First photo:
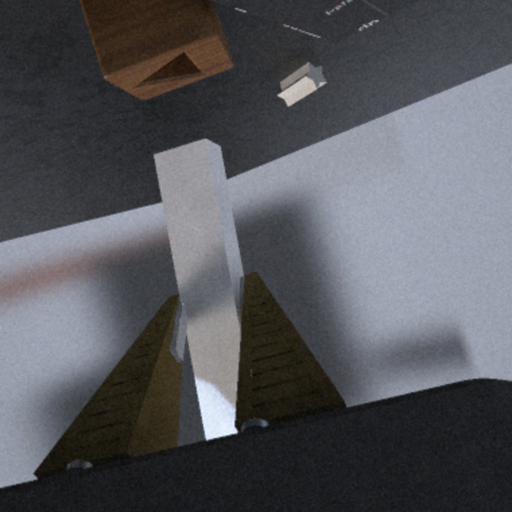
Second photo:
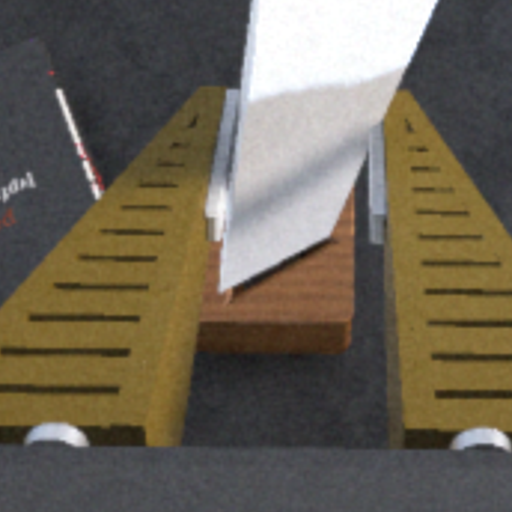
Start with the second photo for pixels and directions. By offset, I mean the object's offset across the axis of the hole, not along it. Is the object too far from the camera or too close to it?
Too close to the camera, by 6 mm.
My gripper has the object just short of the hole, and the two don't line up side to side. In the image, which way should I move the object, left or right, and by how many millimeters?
Right, 1 mm
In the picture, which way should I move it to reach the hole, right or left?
right
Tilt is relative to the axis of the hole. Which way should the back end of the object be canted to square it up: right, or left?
It should be canted left.
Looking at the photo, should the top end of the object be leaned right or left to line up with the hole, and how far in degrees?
Left, 7°
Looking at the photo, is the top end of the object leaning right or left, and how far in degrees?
Right, 7°
